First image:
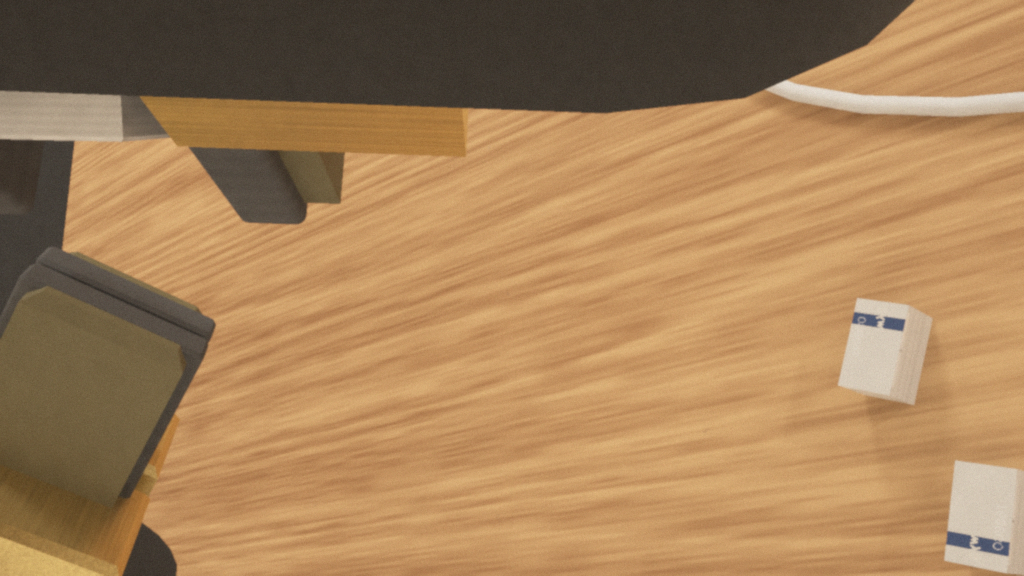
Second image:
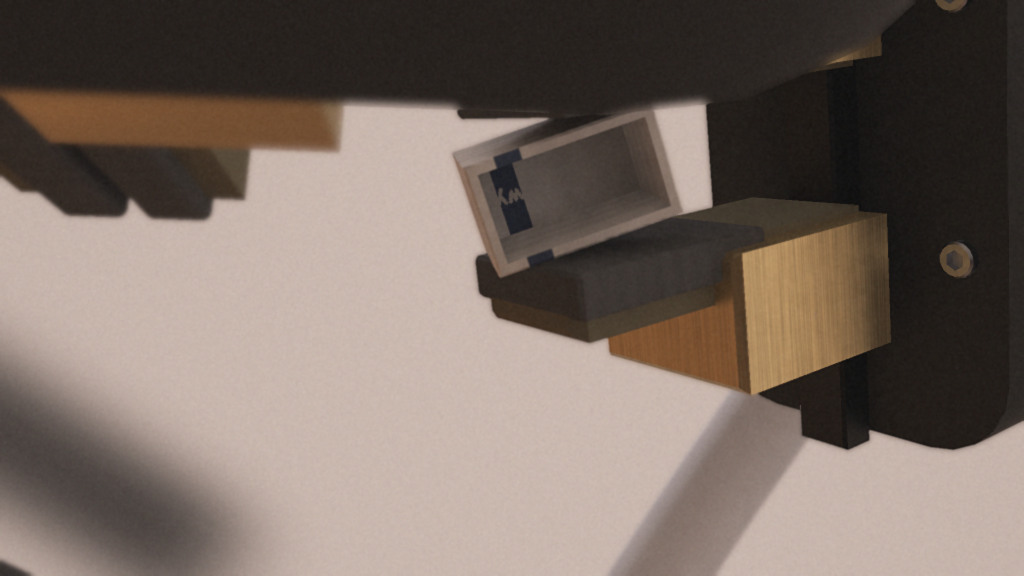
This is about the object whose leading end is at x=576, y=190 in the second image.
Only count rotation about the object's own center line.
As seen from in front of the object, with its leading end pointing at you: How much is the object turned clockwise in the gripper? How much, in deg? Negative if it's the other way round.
-12
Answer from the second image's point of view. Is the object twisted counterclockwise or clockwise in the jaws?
counterclockwise
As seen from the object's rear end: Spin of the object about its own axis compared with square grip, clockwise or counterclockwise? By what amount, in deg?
12 deg clockwise
